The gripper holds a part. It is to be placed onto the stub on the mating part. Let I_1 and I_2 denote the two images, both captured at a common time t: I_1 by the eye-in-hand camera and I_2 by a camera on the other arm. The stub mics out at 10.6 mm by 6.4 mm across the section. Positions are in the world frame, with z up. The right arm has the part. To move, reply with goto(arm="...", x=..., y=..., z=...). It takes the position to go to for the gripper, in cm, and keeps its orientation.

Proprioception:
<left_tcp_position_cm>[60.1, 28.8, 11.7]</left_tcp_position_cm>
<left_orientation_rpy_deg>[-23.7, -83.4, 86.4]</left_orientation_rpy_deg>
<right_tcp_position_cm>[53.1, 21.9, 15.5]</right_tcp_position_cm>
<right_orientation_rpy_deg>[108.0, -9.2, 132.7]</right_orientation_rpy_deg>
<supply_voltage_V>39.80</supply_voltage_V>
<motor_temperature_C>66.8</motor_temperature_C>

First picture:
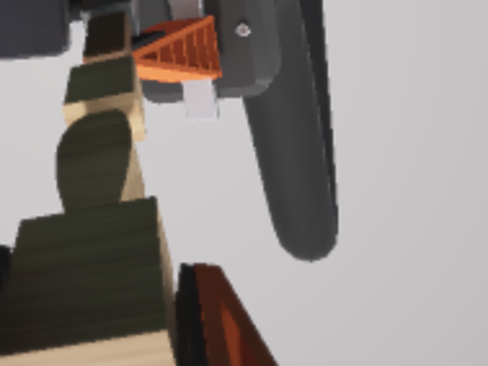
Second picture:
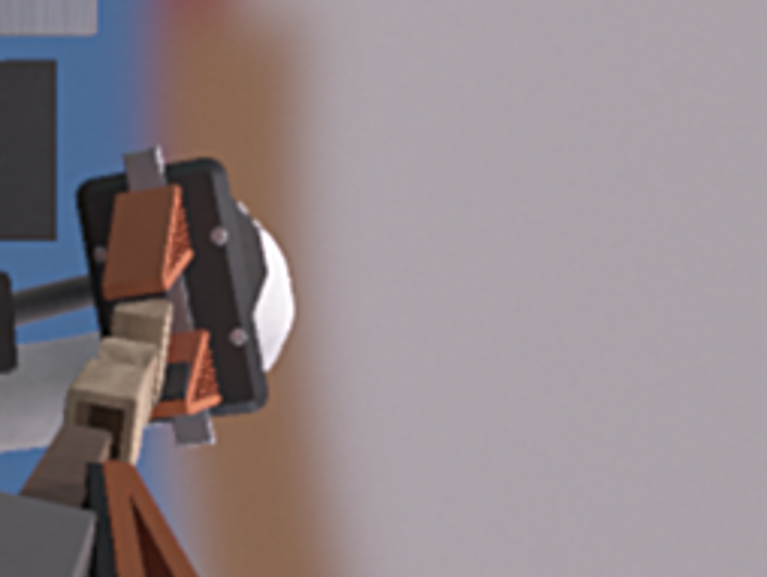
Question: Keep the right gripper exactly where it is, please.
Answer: goto(arm="right", x=53.1, y=21.9, z=15.5)
